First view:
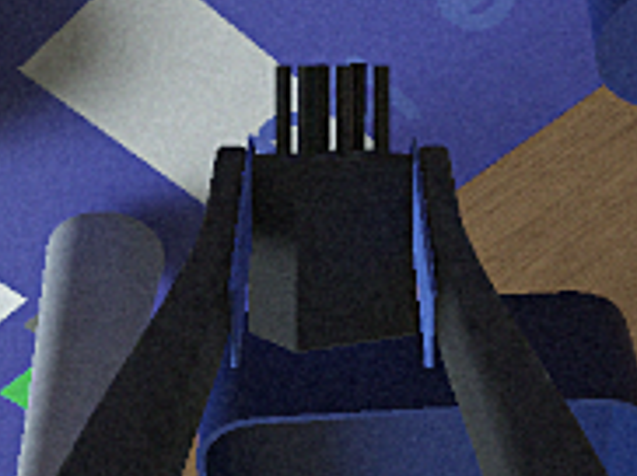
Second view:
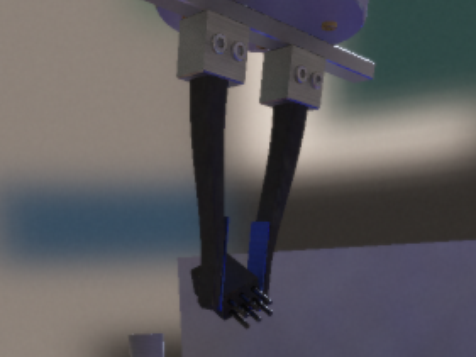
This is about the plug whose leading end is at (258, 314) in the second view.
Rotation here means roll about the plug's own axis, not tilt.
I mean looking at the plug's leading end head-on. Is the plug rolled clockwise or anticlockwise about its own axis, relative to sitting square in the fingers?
Anticlockwise
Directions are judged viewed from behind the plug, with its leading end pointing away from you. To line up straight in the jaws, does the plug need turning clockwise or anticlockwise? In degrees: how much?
Anticlockwise, 31.0°
